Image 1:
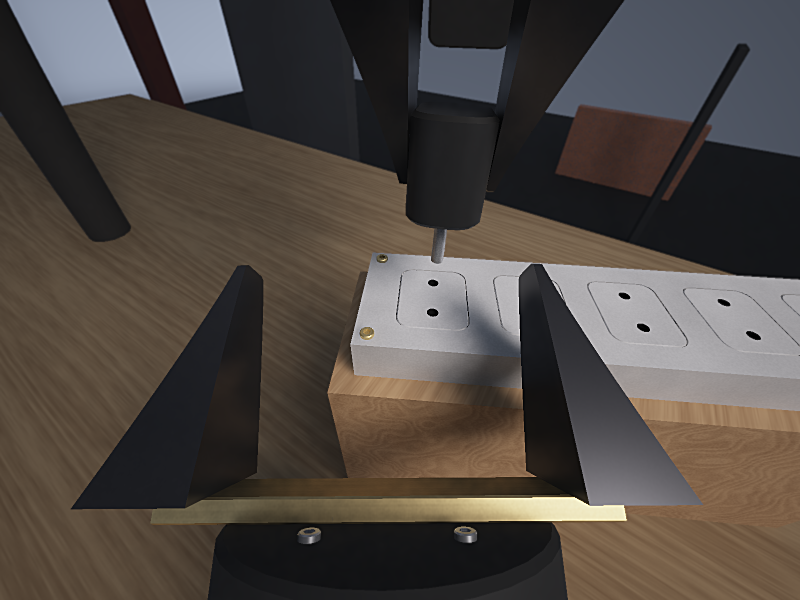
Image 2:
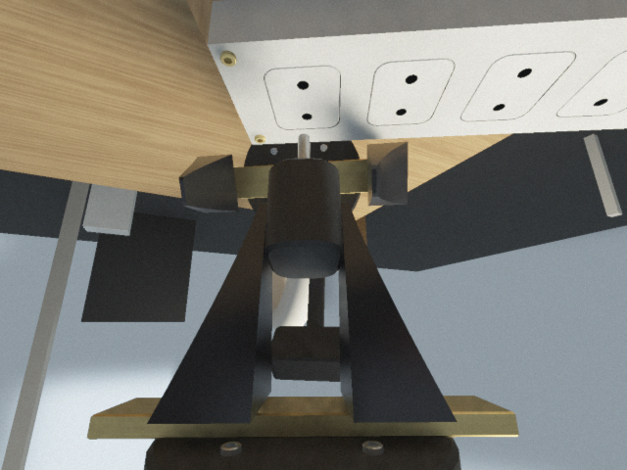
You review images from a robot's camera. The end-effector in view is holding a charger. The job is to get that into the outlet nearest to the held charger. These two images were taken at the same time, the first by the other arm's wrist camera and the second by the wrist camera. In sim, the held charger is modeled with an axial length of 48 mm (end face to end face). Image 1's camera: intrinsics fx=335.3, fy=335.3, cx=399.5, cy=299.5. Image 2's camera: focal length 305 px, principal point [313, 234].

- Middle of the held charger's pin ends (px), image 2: [304, 153]
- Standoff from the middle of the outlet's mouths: 2.5 cm
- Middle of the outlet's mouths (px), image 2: [305, 102]
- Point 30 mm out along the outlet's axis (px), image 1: [439, 238]
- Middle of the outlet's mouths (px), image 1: [432, 297]
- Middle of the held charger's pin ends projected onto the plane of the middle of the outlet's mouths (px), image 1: [432, 297]
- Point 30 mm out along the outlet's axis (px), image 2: [305, 164]
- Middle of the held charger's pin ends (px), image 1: [438, 249]
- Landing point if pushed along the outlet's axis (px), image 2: [304, 102]
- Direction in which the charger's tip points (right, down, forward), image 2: [-0.01, -0.91, 0.41]

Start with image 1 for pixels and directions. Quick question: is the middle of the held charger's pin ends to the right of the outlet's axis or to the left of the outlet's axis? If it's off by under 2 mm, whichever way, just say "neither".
neither
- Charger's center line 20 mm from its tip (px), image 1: [444, 198]

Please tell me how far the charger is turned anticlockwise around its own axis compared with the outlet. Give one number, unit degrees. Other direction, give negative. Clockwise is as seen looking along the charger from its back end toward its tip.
-4

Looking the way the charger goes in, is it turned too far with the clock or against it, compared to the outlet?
With it

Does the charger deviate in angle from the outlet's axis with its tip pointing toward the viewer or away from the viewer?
Toward

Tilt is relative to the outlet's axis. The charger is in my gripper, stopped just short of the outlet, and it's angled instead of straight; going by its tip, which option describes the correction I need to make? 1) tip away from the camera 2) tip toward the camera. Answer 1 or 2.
1
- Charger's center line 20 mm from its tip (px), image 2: [304, 195]
